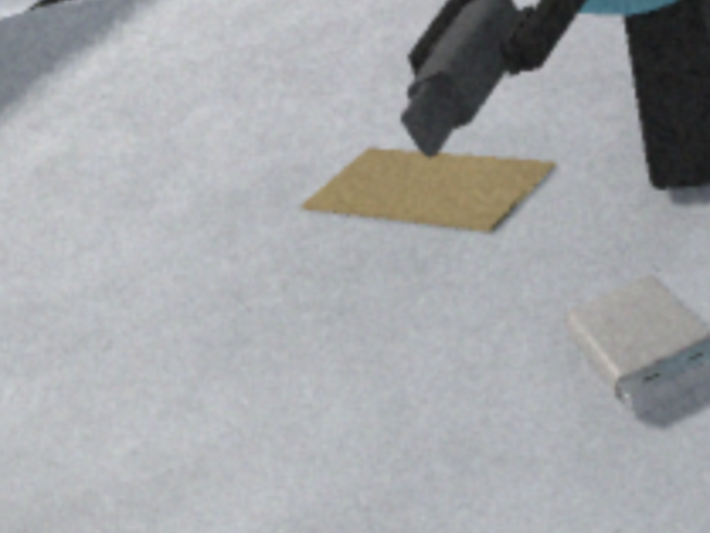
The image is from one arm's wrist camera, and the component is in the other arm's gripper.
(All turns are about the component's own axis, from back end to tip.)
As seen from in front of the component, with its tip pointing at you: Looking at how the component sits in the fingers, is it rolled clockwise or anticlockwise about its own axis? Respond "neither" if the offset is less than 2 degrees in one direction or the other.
anticlockwise
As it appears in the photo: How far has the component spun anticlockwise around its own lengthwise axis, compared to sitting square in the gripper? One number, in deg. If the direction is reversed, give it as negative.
16.9
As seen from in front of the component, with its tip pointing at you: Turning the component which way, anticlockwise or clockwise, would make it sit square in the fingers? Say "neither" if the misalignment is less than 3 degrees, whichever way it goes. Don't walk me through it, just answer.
clockwise
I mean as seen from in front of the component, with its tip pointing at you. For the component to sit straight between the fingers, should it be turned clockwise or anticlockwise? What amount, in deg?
clockwise, 16.9 degrees
